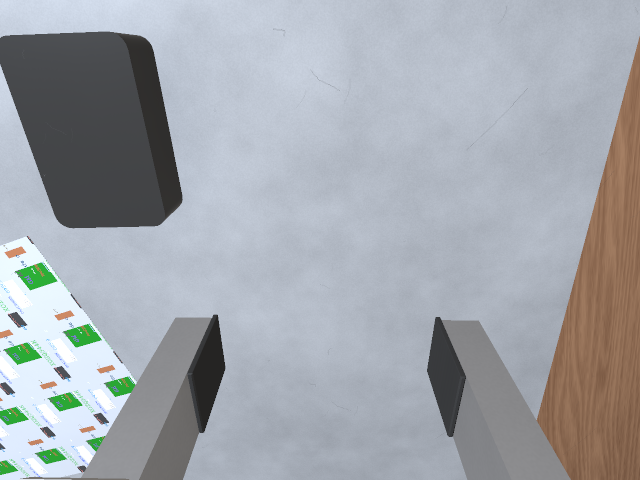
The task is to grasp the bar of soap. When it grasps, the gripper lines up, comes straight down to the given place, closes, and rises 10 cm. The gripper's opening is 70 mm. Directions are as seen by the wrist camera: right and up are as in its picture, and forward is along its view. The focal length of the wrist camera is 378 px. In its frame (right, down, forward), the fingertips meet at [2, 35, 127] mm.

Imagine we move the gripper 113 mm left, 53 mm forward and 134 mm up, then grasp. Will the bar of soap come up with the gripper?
Yes

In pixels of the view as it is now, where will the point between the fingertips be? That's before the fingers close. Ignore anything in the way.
[85, 30]

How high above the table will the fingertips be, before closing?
8 mm

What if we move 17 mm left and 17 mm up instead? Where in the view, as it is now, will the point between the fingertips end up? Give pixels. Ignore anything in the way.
[276, 291]

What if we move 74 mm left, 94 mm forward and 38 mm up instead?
[196, 233]

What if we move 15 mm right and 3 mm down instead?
[369, 352]

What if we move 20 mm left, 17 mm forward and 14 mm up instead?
[272, 294]

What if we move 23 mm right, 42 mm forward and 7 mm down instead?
[374, 334]

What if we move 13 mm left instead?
[287, 343]

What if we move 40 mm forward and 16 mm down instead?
[324, 354]

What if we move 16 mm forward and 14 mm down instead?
[325, 368]
